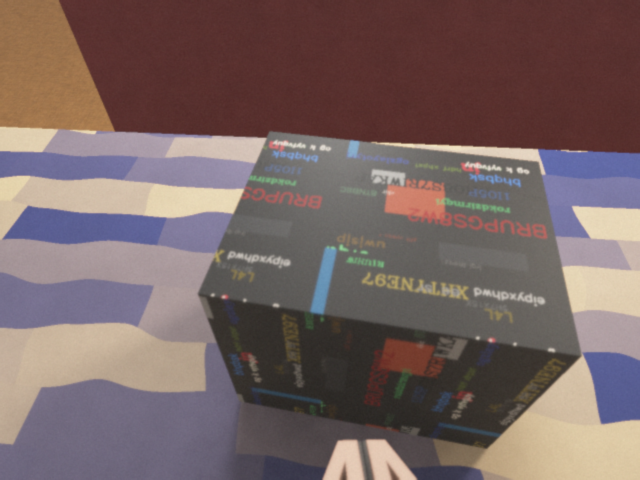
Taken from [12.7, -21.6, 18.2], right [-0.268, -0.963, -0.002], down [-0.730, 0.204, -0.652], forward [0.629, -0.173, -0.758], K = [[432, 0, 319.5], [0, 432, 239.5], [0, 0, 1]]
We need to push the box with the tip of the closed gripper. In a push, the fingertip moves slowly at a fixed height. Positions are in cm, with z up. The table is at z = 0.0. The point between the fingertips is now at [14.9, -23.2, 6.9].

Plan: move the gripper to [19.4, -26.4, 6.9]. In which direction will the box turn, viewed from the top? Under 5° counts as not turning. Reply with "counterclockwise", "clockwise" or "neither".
counterclockwise

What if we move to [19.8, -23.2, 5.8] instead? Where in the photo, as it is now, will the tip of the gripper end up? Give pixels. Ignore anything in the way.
[309, 320]
